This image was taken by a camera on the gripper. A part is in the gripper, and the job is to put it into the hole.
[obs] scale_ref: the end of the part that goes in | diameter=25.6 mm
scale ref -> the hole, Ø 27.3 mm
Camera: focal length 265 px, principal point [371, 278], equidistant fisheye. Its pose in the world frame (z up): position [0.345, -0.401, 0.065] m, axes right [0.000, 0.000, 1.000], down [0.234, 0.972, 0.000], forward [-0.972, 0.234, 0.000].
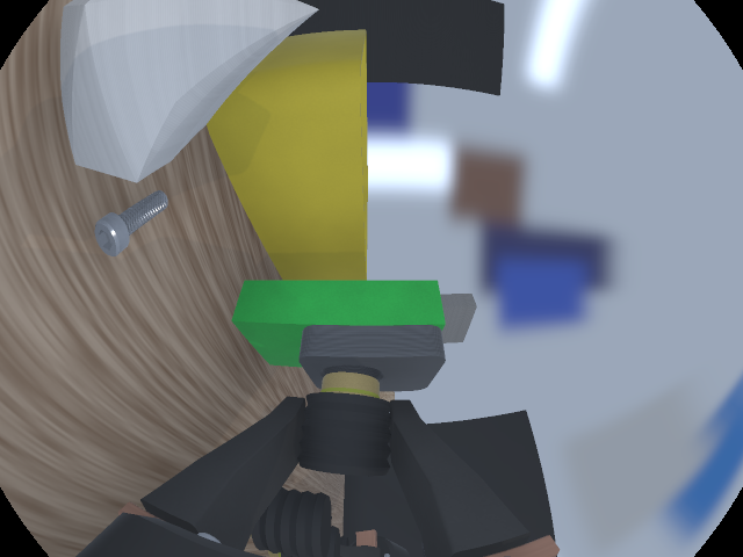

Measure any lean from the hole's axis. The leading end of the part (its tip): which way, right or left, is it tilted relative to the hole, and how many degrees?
Right, 3°

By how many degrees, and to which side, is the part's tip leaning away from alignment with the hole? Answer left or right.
3 degrees, right

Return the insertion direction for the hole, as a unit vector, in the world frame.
[-0.79, -0.61, 0.00]

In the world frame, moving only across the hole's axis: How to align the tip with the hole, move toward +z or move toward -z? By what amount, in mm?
0.0 mm

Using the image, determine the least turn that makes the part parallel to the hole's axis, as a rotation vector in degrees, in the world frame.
[2, -3, 0]
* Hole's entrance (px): [351, 375]
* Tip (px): [351, 380]
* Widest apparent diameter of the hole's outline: 59 px
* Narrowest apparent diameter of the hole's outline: 17 px
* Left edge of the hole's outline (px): [322, 374]
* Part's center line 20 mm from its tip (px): [347, 424]
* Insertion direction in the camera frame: [0.00, -0.78, 0.62]
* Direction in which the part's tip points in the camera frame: [0.06, -0.78, 0.62]
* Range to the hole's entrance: 12.4 cm
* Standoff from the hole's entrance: 3.1 mm
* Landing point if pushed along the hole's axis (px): [351, 374]
